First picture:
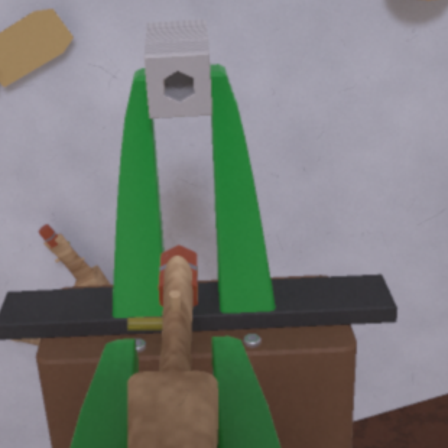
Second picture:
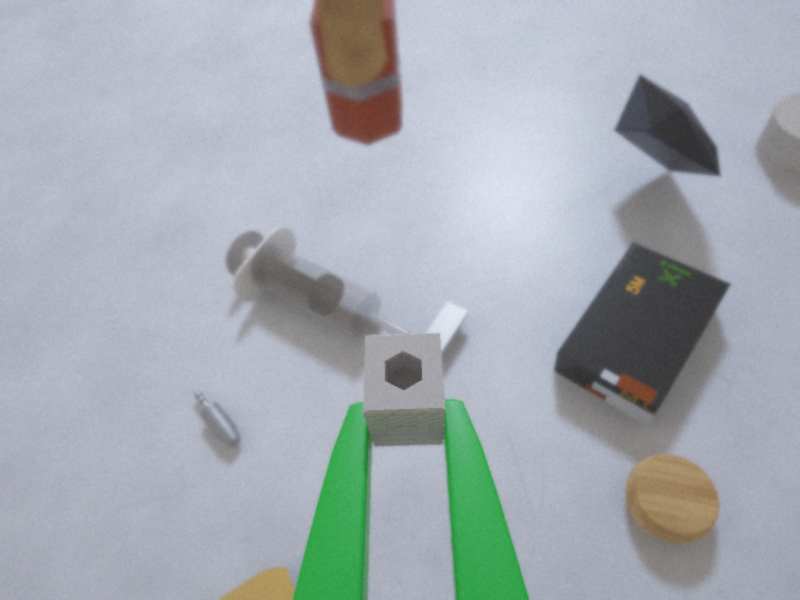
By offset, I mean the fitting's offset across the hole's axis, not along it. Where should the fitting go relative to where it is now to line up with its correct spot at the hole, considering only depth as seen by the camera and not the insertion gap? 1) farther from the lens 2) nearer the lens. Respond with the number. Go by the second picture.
1

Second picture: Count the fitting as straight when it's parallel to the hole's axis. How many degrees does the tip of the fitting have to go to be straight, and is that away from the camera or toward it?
3°, away from the camera
